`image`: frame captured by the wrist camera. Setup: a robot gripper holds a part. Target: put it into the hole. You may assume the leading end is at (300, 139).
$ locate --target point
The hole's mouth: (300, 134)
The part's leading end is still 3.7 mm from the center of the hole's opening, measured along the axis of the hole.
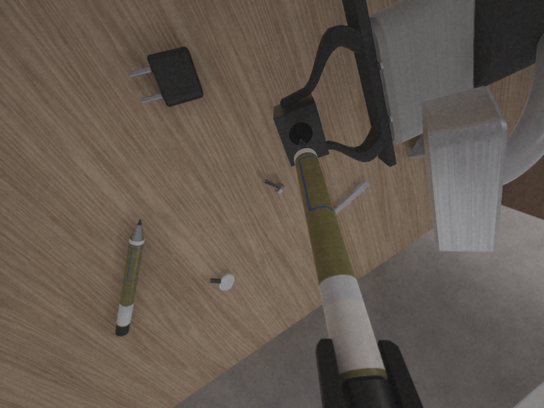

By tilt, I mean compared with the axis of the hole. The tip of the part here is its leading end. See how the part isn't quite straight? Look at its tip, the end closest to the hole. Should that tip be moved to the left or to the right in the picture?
Right

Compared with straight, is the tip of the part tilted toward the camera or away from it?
The tip is tilted 9° toward the camera.

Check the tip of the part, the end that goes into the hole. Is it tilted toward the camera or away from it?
Toward the camera

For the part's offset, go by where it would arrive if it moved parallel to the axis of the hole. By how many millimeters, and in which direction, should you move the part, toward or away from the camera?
2.2 mm toward the camera

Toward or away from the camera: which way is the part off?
Away from the camera

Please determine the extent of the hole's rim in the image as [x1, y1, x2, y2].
[289, 122, 312, 145]

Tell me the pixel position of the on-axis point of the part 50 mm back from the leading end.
(314, 193)

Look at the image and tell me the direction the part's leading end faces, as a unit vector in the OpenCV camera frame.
[-0.05, -0.70, 0.71]

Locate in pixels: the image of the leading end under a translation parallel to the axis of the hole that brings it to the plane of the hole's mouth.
(300, 137)

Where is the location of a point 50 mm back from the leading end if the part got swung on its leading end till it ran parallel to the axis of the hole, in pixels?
(308, 180)
